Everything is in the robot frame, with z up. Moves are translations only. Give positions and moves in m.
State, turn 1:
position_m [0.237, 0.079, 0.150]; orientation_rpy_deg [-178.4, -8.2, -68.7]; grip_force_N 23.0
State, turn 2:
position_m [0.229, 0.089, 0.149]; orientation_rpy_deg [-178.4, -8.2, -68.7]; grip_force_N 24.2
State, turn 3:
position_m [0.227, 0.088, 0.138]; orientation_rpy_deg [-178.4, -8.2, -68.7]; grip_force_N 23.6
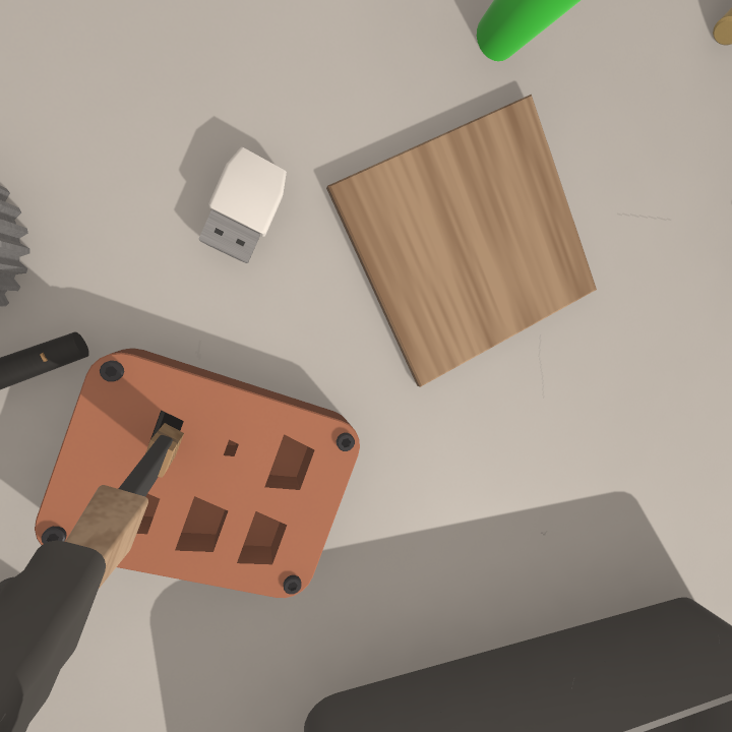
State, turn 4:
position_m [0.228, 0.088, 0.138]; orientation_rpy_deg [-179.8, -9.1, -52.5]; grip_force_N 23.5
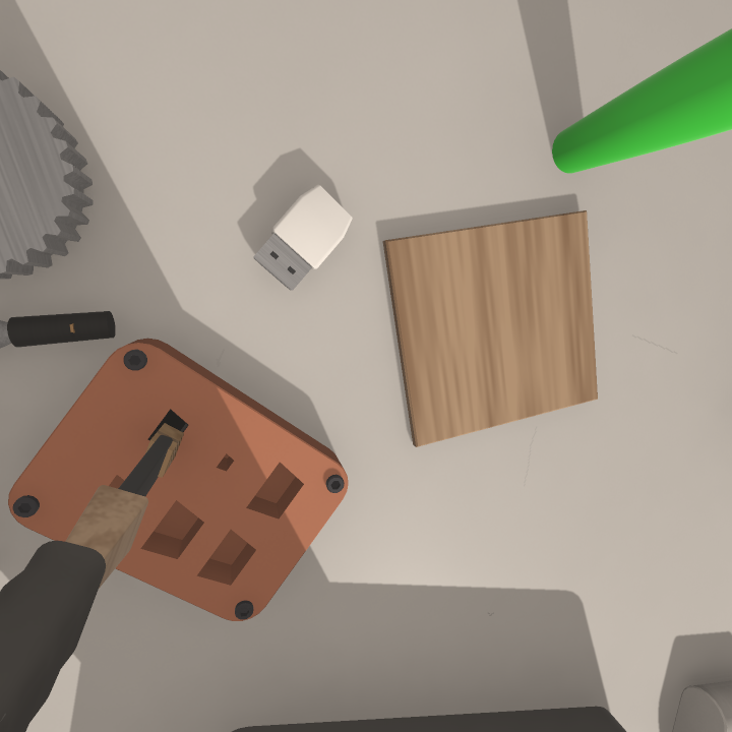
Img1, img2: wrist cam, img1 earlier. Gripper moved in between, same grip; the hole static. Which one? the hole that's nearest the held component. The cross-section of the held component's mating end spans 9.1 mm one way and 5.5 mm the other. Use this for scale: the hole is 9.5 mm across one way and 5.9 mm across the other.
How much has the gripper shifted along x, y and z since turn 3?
[0.001, 0.000, 0.000]

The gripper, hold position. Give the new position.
[0.228, 0.088, 0.138]

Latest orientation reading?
[-179.8, -9.1, -52.5]
